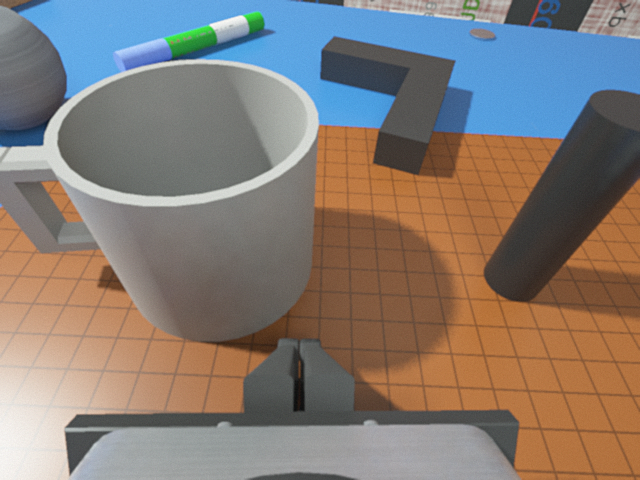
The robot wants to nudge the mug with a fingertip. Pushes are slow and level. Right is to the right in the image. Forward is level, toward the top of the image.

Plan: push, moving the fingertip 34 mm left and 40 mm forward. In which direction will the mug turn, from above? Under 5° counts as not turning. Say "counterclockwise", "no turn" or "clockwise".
no turn

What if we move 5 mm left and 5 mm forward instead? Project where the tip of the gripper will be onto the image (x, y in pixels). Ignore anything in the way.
(286, 350)
